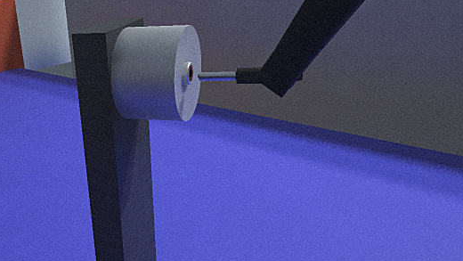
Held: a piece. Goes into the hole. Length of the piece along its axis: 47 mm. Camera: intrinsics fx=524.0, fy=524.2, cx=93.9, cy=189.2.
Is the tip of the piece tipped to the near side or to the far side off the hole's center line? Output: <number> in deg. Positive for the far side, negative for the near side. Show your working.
If it were straight, the piece would be seen about 75° from end-on
It's seen about 81° from end-on
Its back end leans 81 - 75 = 6° to the far side, so its tip points to the near side
Final answer: -6
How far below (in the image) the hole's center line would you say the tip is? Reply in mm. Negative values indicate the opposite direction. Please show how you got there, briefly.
Tip at (198, 76), hole at (190, 73)
Gap along the axis ≈ 3.7 mm
Pushed straight in, it lands at (190, 76)
Its miss has a component of 3.2 px toward the bottom of the picture
Scale that way ≈ 2.13 px/mm
Offset = 3.2 / 2.13 = 1.5 mm
Final answer: 1.5
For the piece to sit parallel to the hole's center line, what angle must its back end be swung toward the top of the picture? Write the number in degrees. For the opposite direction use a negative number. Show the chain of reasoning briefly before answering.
Tip at (198, 76)
30 mm back along its center line: (263, 75)
If it were straight, that would be at (263, 77)
The difference has a component of 1.8 px toward the top of the picture
At about 2.24 px/mm, that's 1.8 / 2.24 = 0.8 mm
Its back end leans asin(0.8 / 30) = 2° that way, so its tip points toward the bottom of the picture
Final answer: -2
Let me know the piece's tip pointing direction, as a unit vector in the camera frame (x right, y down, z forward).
[-0.94, -0.05, 0.34]
